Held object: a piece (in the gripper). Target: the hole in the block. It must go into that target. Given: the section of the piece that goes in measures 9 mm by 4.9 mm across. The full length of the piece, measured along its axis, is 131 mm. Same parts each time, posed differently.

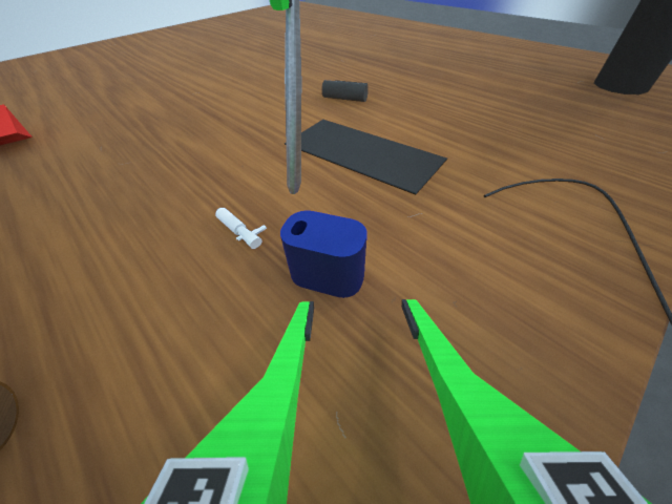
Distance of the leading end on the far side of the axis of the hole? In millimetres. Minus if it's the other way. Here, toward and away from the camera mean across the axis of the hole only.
-1.7

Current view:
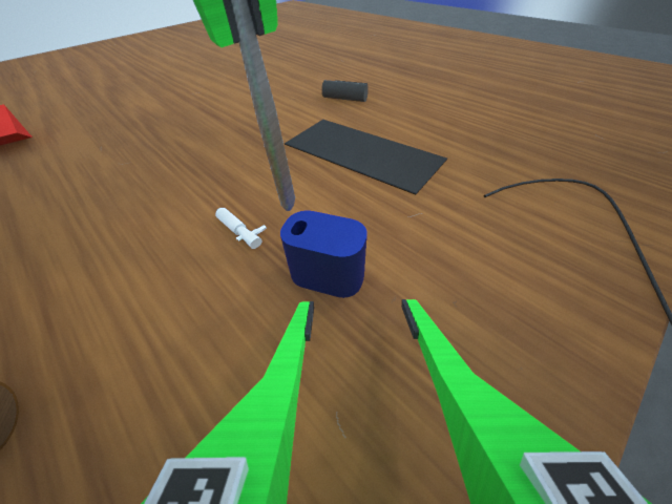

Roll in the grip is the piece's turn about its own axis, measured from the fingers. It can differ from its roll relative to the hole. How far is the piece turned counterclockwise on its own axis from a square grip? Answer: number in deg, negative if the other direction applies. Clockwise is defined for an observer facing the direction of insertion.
27.3

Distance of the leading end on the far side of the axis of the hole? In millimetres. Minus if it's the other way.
-4.0

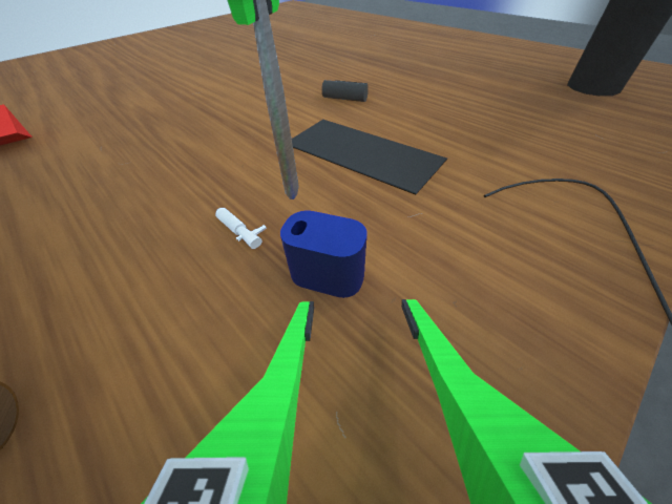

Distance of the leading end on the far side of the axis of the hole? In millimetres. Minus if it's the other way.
0.0

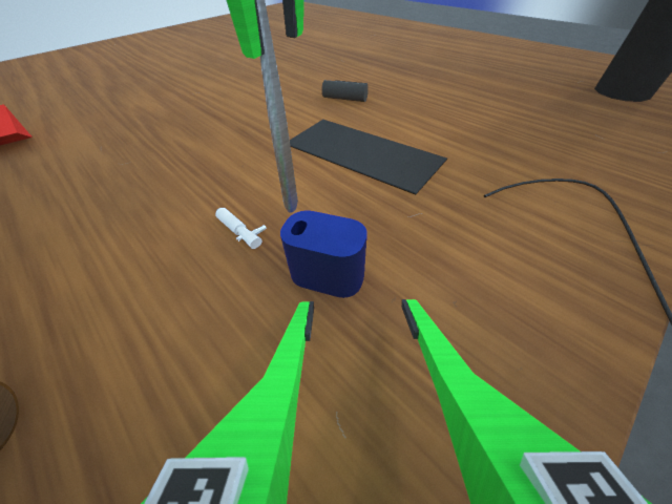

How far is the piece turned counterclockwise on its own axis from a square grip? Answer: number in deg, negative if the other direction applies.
0.3

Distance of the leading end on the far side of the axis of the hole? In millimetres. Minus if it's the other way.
3.3

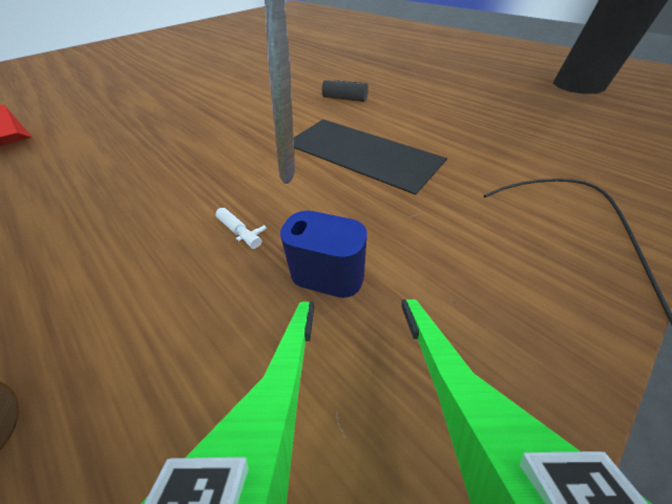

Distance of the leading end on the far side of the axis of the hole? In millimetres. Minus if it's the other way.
0.8

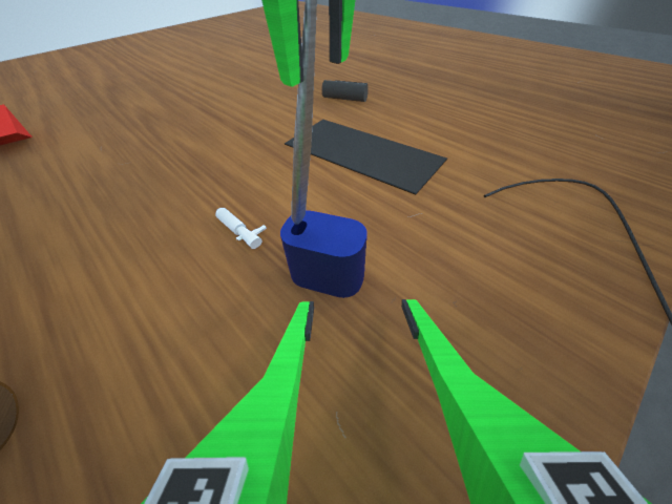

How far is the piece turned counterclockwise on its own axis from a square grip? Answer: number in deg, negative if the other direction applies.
2.5

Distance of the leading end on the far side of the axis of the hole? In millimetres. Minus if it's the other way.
0.0

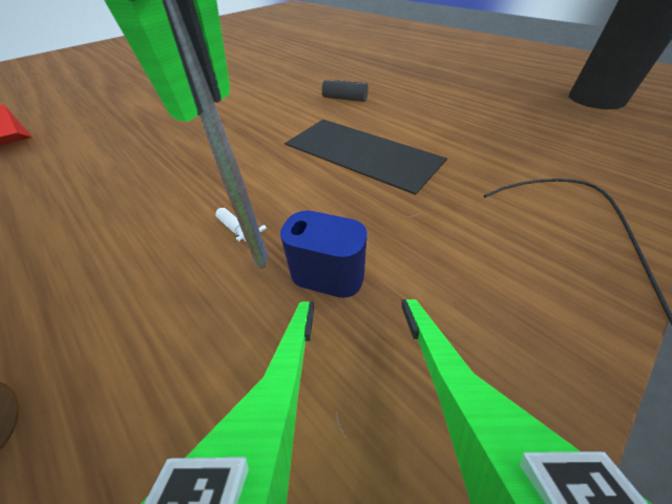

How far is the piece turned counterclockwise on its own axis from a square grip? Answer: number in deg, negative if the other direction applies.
20.1

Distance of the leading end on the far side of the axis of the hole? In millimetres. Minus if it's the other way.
-26.2

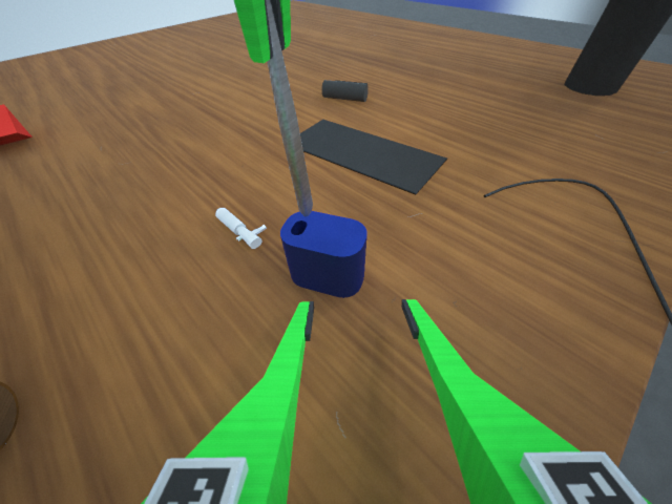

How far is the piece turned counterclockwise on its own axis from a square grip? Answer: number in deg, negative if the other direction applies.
-6.0

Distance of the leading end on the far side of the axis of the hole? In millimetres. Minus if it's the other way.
-3.0
